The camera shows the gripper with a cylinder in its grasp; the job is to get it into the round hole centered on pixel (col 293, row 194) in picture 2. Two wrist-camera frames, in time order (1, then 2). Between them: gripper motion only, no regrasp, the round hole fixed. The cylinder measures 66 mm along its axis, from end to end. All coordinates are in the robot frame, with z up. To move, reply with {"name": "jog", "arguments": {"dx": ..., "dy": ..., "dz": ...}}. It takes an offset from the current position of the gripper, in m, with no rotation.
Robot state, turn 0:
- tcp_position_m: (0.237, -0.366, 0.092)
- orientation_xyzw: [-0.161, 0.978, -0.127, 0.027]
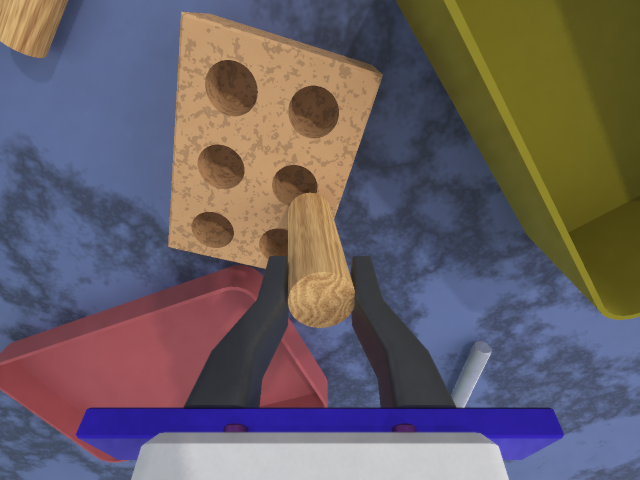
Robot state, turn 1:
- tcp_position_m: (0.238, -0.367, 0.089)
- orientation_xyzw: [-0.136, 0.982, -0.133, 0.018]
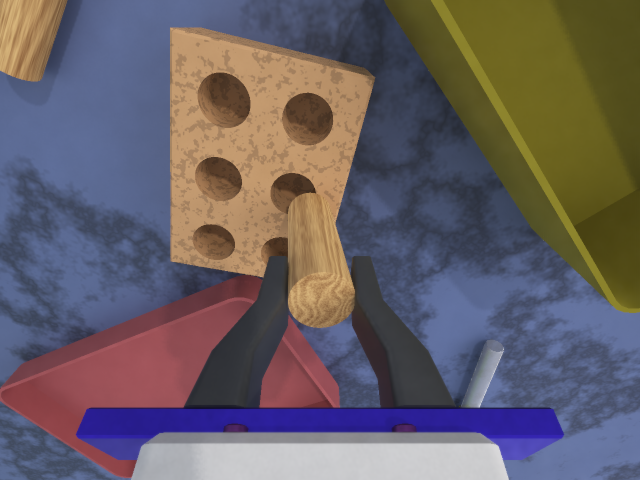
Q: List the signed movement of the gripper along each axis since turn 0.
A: (0.001, -0.001, -0.003)
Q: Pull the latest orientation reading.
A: [-0.136, 0.982, -0.133, 0.018]
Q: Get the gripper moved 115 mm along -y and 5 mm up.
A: {"name": "jog", "arguments": {"dx": 0.000, "dy": -0.115, "dz": 0.005}}
